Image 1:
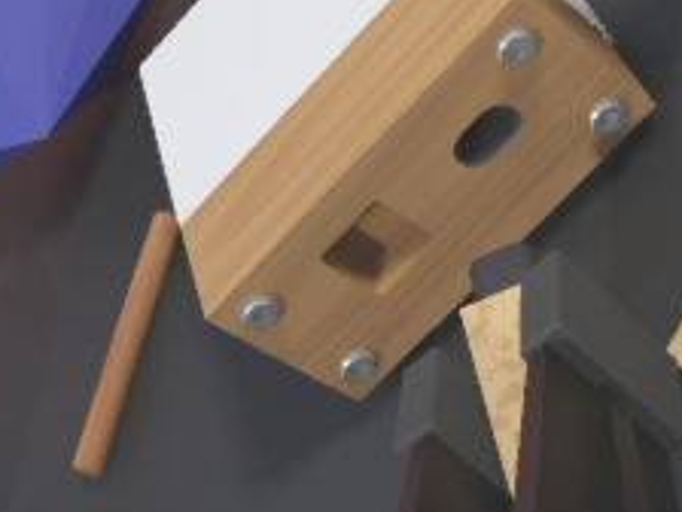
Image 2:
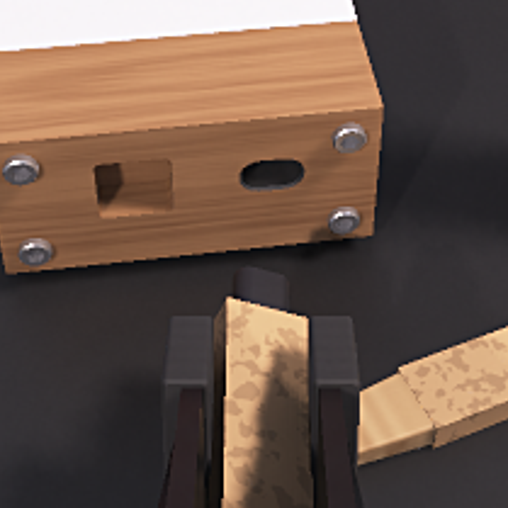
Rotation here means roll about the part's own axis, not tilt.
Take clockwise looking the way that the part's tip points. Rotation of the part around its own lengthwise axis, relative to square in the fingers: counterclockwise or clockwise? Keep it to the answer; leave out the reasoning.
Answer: Clockwise
